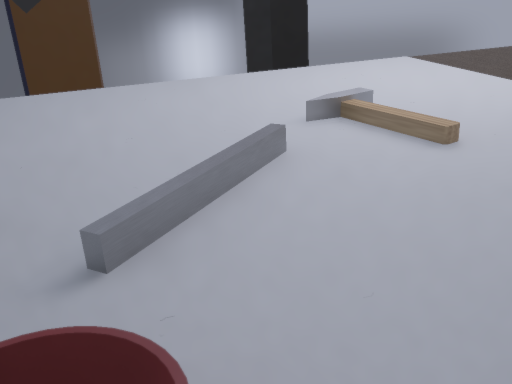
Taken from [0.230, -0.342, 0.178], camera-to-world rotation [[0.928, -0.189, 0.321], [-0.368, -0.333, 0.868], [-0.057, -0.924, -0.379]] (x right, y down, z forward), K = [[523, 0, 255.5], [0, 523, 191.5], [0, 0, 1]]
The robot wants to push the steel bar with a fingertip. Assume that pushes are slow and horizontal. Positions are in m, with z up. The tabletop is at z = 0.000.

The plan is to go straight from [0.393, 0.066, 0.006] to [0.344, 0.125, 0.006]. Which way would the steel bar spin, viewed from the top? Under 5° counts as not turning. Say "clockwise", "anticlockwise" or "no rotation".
anticlockwise
